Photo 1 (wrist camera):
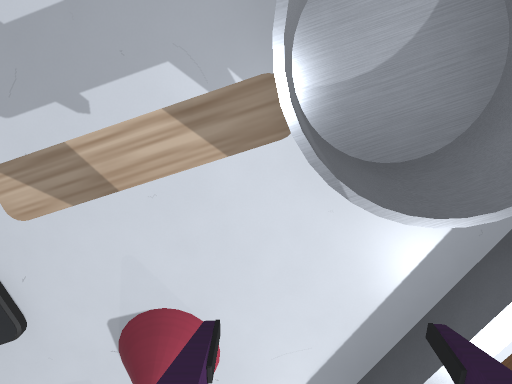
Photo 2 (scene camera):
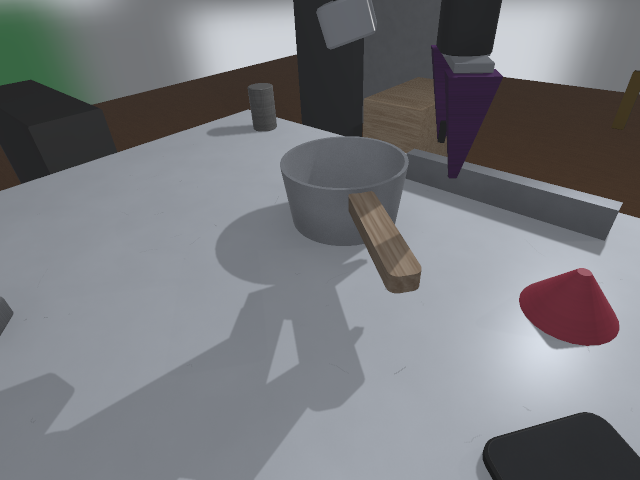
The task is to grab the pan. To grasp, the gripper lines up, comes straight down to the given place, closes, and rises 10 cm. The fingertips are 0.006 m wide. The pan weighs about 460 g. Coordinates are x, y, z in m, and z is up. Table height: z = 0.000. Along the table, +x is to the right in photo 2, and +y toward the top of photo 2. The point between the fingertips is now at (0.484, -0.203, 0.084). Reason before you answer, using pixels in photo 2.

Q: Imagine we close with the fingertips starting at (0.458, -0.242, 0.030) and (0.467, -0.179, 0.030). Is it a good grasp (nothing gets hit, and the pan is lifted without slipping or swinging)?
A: Open fingertips: (416, 243) and (411, 202)
Their height above the table: 0.030 m
Way in: a finger hits the pan at (407, 166).
Answer: No
